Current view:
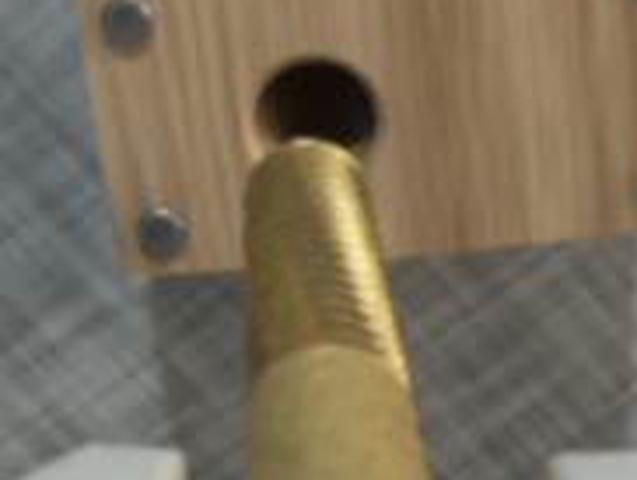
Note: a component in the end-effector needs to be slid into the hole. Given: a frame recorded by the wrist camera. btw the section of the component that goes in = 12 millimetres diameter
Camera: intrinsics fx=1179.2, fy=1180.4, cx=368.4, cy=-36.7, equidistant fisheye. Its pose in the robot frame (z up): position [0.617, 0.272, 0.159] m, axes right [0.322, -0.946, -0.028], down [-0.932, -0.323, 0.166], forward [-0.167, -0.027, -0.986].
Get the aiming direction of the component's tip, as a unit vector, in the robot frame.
[0.09, 0.16, -0.98]
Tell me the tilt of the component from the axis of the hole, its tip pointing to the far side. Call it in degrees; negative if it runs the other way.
-6
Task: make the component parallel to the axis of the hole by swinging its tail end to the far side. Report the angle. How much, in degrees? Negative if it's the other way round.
-6
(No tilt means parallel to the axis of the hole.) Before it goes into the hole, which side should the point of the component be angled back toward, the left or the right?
It should be angled back toward the right.
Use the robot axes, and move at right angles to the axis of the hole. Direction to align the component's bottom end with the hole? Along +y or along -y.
+y
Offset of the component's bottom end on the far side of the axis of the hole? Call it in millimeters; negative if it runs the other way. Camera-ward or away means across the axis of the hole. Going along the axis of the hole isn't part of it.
2.7
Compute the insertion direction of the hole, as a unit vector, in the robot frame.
[0.00, 0.00, -1.00]
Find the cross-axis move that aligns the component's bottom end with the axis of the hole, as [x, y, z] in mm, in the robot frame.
[2.7, 1.0, 0.0]
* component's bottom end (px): [305, 193]
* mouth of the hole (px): [314, 124]
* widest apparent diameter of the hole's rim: 126 px
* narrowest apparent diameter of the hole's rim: 119 px
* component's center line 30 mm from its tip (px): [326, 390]
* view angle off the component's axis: 29 degrees
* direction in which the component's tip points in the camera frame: [-0.10, -0.30, 0.95]
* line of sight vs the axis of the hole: 18 degrees
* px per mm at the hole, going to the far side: 9.2
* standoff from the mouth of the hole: 12.6 mm
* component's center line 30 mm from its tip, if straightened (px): [271, 343]
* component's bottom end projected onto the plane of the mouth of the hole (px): [315, 150]
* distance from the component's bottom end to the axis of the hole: 2.9 mm
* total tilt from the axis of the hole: 11 degrees
